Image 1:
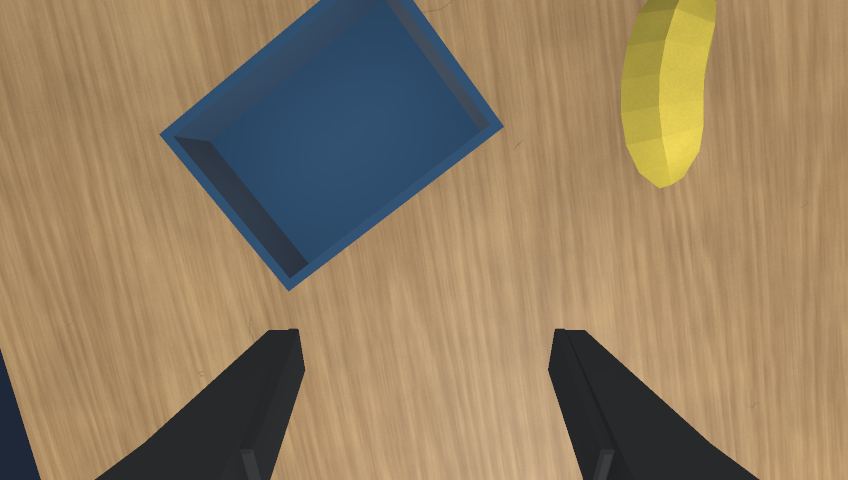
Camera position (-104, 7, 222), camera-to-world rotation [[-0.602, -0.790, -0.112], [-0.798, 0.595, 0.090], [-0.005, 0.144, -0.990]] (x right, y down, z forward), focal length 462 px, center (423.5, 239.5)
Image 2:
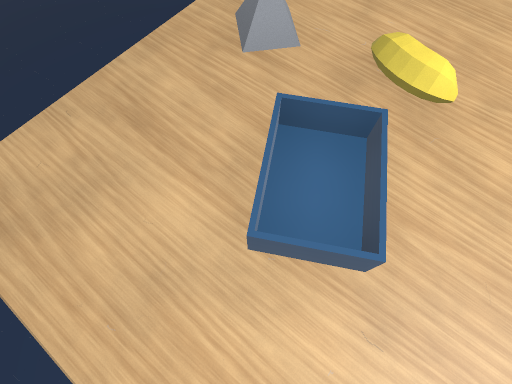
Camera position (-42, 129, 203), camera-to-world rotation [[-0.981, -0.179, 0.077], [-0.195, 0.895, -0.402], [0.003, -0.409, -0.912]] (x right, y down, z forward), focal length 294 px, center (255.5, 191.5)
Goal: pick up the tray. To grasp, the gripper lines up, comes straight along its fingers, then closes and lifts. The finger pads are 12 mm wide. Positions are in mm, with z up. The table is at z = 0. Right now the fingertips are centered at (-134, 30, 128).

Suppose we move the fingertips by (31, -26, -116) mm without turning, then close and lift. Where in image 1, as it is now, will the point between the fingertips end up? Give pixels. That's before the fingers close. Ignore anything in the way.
(430, 165)

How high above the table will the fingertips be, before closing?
12 mm

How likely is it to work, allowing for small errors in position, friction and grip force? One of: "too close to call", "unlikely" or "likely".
likely

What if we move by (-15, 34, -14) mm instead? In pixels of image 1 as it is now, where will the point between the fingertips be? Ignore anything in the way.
(356, 450)

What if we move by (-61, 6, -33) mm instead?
(533, 476)

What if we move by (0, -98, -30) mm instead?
(729, 87)

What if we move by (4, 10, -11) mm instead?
(382, 343)

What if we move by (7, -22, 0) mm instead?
(490, 259)

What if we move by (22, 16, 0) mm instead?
(301, 311)

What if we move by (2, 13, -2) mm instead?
(373, 373)
